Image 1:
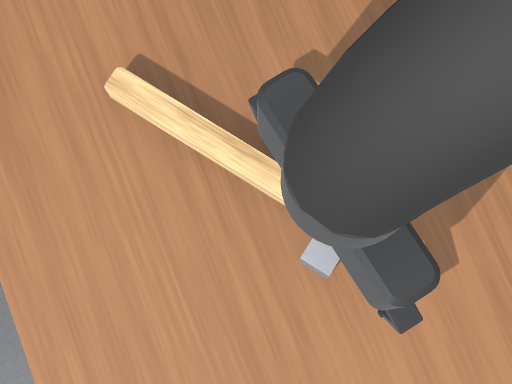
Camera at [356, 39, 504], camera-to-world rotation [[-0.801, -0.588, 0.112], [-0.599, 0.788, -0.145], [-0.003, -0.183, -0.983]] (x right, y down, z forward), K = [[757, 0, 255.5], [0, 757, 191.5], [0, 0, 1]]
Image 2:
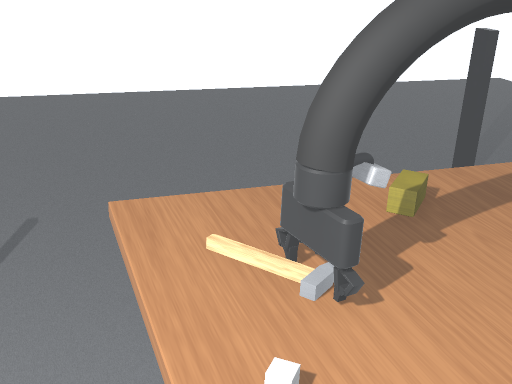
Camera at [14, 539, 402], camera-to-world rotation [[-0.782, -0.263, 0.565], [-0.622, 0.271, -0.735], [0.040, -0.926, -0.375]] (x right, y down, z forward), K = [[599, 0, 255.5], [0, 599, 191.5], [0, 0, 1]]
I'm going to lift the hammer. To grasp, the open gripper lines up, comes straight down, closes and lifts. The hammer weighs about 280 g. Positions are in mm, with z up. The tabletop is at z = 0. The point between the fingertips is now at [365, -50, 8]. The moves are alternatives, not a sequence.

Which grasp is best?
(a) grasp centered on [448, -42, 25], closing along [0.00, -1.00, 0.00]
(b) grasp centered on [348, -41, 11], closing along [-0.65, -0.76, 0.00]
(b)

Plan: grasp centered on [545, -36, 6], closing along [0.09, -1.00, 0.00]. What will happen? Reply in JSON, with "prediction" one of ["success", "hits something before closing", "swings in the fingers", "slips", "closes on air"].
{"prediction": "slips"}

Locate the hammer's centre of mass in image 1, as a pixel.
[325, 215]

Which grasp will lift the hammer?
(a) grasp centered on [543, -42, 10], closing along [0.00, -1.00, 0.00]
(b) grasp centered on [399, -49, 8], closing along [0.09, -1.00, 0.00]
(b)

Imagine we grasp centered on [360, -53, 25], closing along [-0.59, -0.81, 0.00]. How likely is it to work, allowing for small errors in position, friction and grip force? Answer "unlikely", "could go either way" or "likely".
unlikely

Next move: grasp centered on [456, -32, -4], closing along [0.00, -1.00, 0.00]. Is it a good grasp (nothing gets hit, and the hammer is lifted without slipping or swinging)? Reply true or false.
false

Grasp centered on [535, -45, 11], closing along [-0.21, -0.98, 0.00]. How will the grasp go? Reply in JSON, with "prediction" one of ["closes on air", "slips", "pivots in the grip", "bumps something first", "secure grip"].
{"prediction": "pivots in the grip"}

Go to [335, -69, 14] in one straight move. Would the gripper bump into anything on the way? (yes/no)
no

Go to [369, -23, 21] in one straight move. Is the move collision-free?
No
